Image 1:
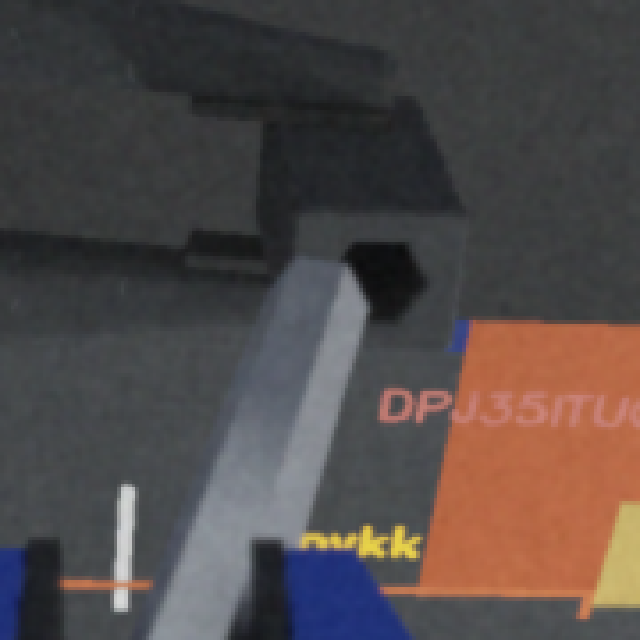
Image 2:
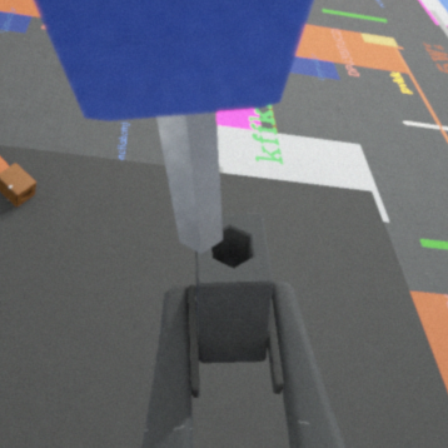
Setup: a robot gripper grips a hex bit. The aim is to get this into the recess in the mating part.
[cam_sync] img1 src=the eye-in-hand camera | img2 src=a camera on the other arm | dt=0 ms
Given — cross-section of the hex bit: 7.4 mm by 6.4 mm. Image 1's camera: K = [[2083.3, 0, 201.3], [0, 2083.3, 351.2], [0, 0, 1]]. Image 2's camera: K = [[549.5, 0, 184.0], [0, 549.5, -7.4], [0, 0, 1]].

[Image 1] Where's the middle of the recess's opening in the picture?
x=375, y=283
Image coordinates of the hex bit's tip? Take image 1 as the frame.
x=318, y=298
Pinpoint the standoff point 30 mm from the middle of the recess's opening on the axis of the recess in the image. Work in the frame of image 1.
x=439, y=491
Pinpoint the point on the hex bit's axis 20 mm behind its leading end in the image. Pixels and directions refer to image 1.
x=274, y=426
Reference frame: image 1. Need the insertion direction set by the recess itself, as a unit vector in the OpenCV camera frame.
[-0.07, -0.49, 0.87]
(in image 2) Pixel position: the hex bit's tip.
x=200, y=229
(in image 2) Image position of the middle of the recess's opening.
x=231, y=246
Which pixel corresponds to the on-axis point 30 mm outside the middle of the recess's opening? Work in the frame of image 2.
x=235, y=114
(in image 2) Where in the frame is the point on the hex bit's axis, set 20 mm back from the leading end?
x=193, y=164
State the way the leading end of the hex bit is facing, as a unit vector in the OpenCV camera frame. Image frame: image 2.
[0.07, 0.71, 0.70]
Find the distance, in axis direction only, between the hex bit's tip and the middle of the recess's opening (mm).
13
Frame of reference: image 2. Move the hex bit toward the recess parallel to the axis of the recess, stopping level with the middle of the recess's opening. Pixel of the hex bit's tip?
x=201, y=283
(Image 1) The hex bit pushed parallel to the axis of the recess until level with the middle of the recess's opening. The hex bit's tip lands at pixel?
x=297, y=218
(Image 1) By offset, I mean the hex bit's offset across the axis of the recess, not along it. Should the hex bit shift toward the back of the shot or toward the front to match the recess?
Toward the back
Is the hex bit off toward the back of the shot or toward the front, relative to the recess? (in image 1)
Toward the front
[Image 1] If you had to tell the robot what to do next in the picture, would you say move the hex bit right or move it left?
I'd say move it right.
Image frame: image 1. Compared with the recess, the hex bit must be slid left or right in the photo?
Right
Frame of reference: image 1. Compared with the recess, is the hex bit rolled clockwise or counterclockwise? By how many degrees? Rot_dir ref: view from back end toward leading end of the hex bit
0°
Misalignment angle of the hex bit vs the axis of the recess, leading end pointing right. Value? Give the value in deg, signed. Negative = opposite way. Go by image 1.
+13
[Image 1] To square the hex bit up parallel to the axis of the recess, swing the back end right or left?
right
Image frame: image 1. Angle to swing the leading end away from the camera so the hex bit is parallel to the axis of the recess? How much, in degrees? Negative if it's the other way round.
-8
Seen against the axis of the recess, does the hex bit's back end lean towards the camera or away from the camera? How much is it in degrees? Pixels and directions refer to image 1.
8° towards
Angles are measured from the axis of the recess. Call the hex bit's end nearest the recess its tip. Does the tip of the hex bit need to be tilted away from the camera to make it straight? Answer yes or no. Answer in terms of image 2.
no
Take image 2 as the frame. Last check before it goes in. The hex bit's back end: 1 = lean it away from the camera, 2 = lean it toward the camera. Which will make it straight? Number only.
1
